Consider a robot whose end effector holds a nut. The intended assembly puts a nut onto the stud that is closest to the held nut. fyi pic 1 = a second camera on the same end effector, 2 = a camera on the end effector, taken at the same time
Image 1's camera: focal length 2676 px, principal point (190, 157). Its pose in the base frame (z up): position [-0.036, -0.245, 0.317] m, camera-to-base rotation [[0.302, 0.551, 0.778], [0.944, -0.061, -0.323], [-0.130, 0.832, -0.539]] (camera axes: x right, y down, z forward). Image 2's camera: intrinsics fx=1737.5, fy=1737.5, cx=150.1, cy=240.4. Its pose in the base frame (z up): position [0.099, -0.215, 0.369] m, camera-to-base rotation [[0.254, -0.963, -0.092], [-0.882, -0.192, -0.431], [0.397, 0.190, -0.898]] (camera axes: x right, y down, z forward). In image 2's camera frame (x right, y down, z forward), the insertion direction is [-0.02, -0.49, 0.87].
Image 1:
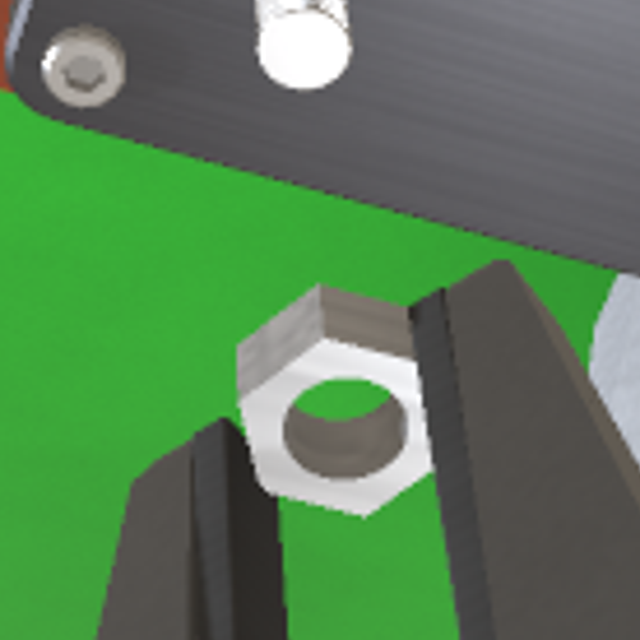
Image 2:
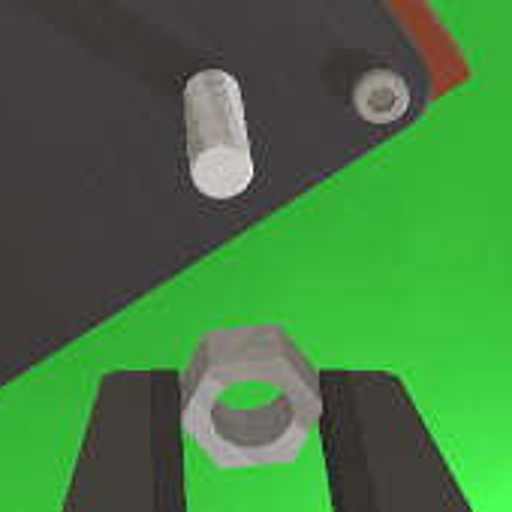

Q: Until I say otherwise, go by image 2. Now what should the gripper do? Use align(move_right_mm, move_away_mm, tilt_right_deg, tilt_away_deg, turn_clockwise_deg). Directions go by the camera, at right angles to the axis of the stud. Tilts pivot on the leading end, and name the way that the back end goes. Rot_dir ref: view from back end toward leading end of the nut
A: align(0.0, -0.1, 0, 0, 0)
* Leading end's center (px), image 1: (339, 369)
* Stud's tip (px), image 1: (305, 50)
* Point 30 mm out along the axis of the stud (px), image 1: (334, 320)
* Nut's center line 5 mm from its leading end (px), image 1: (345, 428)
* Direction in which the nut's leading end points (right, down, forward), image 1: [-0.01, -0.51, 0.86]
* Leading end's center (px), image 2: (246, 376)
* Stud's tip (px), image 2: (221, 172)
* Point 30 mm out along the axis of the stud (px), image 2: (242, 343)
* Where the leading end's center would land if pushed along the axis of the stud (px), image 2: (221, 173)
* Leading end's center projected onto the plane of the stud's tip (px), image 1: (305, 49)

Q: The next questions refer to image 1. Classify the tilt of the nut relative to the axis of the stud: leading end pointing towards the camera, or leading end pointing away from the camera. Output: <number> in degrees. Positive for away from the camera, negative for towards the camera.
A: 0

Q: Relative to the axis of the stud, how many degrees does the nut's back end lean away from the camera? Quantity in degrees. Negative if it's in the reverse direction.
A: 0
